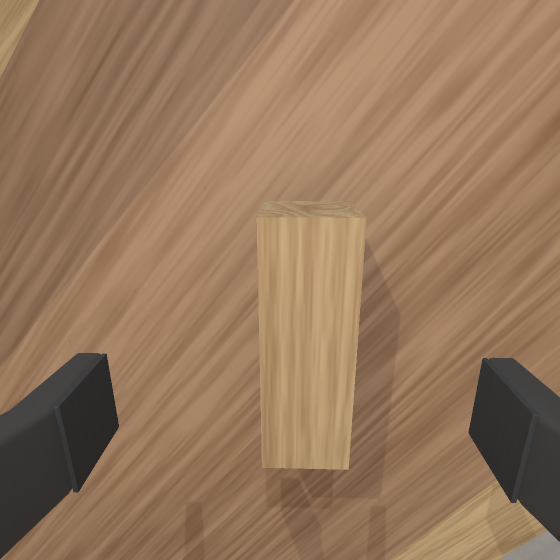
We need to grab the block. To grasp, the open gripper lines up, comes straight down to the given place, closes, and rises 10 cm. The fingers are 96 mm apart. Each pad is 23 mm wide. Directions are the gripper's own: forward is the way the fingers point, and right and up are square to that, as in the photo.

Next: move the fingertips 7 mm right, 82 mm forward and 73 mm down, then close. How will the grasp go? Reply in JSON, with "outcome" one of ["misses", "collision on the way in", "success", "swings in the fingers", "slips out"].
{"outcome": "success"}

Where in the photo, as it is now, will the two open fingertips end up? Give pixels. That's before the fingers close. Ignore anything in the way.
(215, 416) and (396, 419)

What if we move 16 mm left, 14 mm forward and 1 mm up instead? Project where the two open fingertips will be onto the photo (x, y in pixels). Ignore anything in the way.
(82, 361) and (399, 365)

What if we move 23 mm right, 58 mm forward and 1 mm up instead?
(232, 304) and (469, 306)

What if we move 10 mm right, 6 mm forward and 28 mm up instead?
(144, 284) and (519, 287)
